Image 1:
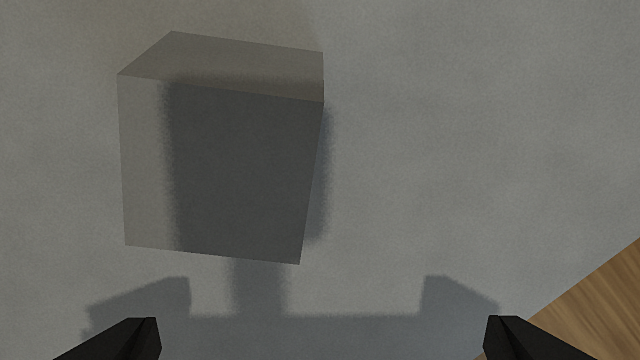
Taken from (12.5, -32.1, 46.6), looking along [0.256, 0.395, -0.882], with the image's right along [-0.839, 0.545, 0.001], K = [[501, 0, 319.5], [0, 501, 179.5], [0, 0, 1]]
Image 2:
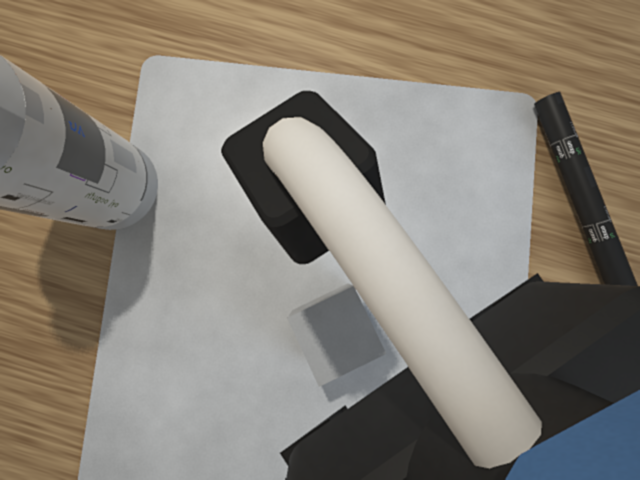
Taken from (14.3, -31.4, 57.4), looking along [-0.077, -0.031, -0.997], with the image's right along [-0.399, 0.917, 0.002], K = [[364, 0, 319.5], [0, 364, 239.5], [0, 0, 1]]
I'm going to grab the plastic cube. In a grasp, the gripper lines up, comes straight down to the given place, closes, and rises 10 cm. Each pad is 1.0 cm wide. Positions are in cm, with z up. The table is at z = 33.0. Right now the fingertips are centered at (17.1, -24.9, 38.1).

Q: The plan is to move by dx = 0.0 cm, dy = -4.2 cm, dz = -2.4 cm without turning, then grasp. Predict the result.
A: It's held firmly, and lifts cleanly.

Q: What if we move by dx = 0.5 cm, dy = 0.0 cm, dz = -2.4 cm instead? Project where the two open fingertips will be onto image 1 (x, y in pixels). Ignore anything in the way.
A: (169, 275) and (442, 274)
